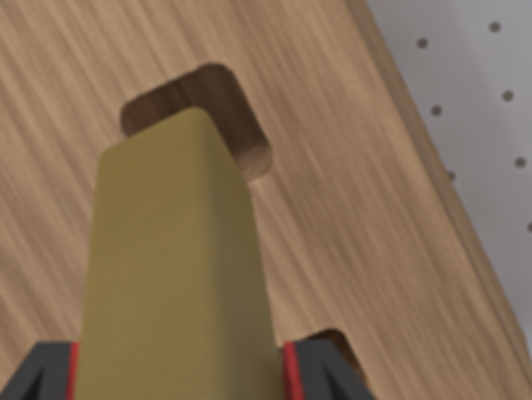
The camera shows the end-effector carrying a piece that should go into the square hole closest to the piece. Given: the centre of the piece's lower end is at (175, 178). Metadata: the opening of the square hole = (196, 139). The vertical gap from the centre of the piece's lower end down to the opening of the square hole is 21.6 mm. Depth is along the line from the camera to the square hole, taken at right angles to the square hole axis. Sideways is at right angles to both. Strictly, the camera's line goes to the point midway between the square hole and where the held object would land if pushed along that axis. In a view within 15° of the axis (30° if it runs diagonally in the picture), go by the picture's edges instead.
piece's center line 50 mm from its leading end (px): (180, 332)
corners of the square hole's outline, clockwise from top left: (111, 109), (224, 55), (282, 169), (169, 219)
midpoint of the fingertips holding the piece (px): (182, 364)
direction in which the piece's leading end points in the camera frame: [0.00, -0.41, 0.91]
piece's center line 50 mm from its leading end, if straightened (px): (119, 300)
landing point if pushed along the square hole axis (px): (192, 141)
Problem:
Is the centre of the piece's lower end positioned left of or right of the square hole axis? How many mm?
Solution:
left, 0.5 mm
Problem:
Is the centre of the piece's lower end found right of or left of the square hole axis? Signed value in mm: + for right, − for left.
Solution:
-0.5
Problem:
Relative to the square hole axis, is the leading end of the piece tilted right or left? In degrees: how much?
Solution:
left, 10°
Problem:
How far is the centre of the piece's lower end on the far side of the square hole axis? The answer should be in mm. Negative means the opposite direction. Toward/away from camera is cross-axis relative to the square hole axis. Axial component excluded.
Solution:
0.6
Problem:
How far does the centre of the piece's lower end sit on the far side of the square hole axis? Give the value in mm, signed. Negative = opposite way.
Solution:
0.6
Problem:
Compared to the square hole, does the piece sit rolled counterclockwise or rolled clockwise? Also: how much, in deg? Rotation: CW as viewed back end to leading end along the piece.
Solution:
0°
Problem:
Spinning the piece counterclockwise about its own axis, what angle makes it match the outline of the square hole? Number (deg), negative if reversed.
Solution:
0
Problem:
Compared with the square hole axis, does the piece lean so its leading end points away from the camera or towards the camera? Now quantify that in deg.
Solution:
towards, 1°
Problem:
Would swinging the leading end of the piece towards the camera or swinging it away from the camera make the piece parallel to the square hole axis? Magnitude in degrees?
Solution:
away, 1°
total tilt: 10°
